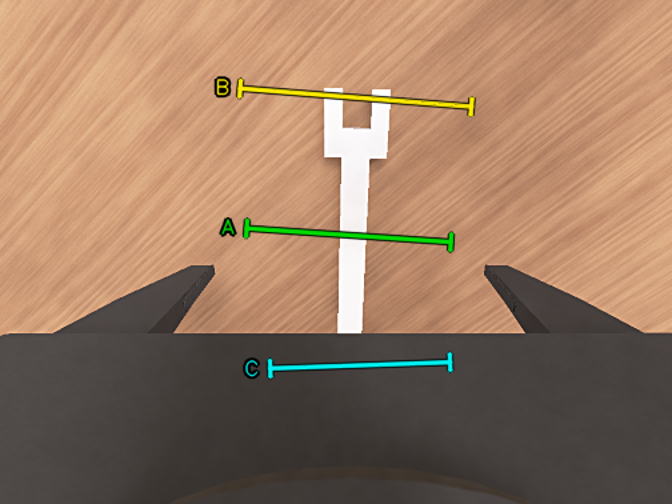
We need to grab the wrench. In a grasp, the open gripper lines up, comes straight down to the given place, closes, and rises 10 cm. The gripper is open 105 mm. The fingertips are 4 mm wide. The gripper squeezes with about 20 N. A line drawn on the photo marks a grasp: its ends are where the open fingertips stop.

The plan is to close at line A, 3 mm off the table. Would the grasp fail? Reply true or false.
false
